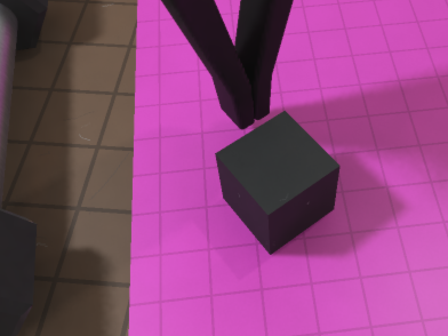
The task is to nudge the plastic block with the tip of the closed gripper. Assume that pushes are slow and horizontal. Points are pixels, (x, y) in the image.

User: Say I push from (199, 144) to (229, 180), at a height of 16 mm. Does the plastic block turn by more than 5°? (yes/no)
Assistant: yes
